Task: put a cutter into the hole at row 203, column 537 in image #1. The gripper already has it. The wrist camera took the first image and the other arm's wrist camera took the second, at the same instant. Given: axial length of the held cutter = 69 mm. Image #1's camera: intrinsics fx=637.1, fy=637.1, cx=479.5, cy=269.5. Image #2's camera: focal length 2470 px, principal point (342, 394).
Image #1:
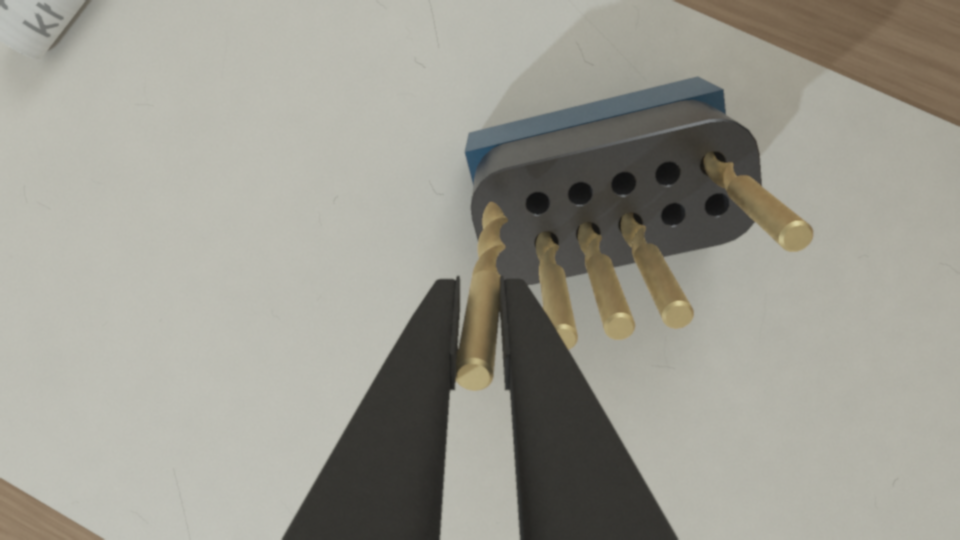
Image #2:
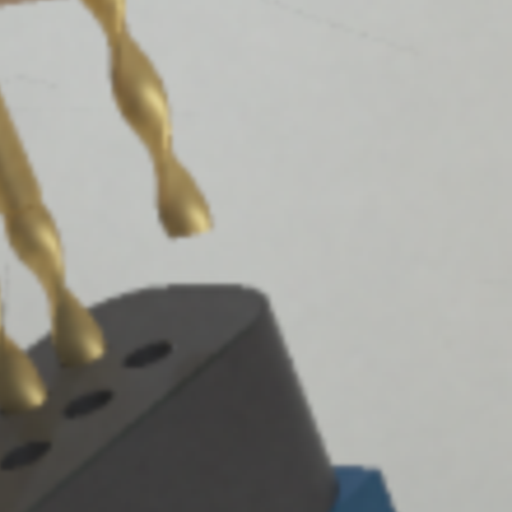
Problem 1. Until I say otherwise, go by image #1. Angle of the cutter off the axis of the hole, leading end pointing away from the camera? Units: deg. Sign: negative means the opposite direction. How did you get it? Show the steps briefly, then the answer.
Leading end at (496, 212)
50 mm back along its center line: (482, 313)
If it were straight, that would be at (493, 303)
The difference has a component of 8.9 px farther from the camera
At about 4.88 px/mm, that's 8.9 / 4.88 = 1.8 mm
Its back end leans asin(1.8 / 50) = 2° that way, so its leading end points closer to the camera
Answer: -2
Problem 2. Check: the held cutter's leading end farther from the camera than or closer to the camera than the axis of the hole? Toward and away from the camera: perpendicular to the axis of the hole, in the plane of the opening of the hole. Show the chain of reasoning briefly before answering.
Image #1: leading end at (496, 212), hole at (537, 203)
Image #2: leading end at (190, 232), hole at (147, 354)
Let g be the gap along the axis, d the offset away from image #1's camera, and s the offset to the right in image #1
s ≈ -10.9 mm
In image #1 it looks 0.4 mm out along the axis: 0.32 g + 0.94 d + 0.09 s = 0.4
In image #2 it looks 11.9 mm out along the axis: 0.93 g + 0.31 d - 0.18 s = 11.9
Solving: g = 11.5 mm, d = -2.4 mm
Answer: Closer
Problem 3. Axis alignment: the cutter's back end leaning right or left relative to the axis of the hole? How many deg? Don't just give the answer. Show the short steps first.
Leading end at (496, 212)
50 mm back along its center line: (482, 313)
If it were straight, that would be at (493, 303)
The difference has a component of 12.5 px left
At about 5.49 px/mm, that's 12.5 / 5.49 = 2.3 mm
Its back end leans asin(2.3 / 50) = 3° that way, so its leading end points right
Answer: 3° left
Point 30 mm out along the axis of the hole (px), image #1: (544, 246)
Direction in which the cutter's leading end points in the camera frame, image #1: [0.07, -0.45, 0.89]
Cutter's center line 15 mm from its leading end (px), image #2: (149, 119)
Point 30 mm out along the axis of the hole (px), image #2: (57, 134)
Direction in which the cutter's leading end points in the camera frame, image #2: [0.32, 0.88, 0.35]
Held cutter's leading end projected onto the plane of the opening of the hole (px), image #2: (222, 313)
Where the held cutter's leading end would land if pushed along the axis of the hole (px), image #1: (496, 198)
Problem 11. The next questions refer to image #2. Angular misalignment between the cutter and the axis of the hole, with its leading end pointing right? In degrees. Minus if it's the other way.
-1
